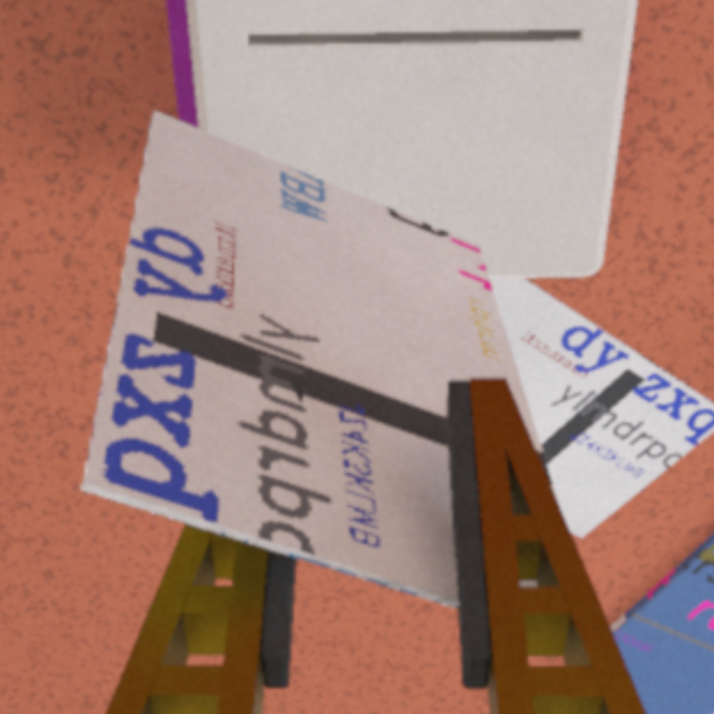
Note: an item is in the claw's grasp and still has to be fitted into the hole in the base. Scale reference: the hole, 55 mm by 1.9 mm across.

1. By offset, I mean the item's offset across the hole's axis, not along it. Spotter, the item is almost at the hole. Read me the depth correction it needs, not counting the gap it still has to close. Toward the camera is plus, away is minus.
+9 mm
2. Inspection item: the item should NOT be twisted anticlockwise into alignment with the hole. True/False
False
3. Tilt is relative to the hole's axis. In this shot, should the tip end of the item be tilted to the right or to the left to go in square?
It should be tilted to the right.
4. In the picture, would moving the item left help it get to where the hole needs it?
No
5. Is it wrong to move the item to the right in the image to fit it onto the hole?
No
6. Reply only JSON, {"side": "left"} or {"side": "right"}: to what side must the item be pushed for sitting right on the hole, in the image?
{"side": "right"}
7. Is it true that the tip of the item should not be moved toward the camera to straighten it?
No
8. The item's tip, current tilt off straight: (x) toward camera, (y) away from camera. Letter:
y
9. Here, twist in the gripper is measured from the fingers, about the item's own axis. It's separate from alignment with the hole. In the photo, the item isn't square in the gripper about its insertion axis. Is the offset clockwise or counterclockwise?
Clockwise
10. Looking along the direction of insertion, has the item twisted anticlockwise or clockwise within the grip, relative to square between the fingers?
clockwise
